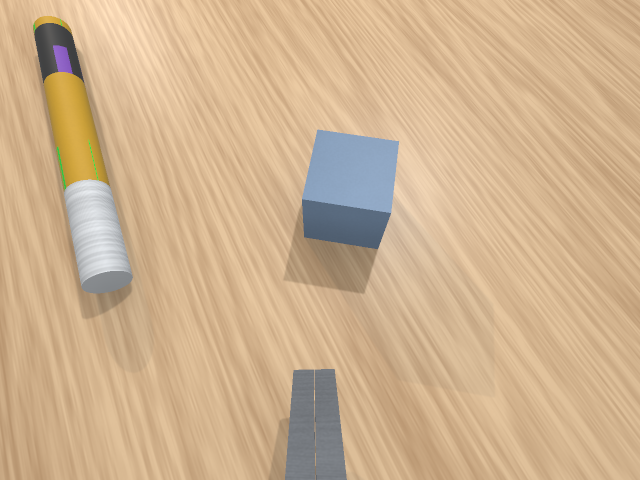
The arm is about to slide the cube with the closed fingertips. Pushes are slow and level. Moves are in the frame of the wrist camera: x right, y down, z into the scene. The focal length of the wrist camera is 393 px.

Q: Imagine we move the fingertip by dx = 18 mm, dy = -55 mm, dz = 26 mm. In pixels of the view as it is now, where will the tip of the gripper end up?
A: (363, 223)

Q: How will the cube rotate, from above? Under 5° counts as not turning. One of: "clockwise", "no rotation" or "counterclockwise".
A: counterclockwise
